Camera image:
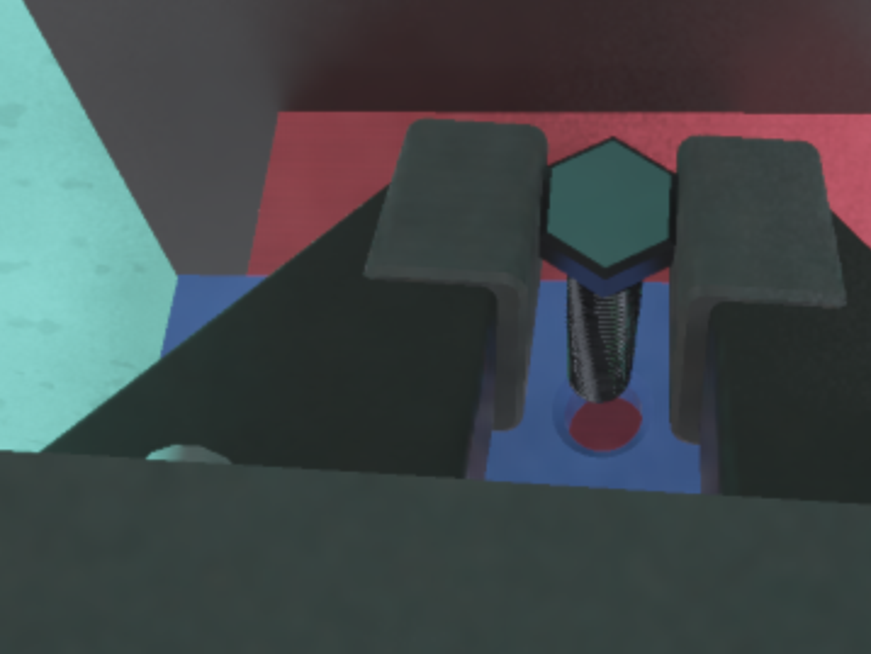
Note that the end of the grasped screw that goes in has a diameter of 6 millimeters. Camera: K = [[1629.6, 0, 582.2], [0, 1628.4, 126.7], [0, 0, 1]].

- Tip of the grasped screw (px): (599, 372)
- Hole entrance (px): (602, 409)
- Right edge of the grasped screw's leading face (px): (630, 366)
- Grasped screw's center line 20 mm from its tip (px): (603, 299)
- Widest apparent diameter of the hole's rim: 79 px
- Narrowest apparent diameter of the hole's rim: 73 px
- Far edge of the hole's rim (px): (595, 374)
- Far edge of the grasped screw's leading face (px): (593, 342)
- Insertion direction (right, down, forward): [0.09, 0.54, 0.84]
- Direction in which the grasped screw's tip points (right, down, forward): [-0.01, 0.43, 0.90]
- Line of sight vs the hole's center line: 23.4°
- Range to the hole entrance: 15.7 cm
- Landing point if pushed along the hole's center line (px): (606, 408)

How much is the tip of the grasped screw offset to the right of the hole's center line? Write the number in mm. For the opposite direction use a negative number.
0.4

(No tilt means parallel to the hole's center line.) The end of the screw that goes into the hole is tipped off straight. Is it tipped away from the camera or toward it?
away

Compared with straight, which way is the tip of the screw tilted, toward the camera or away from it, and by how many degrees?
Away from the camera, 8.4°
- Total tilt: 9.4°
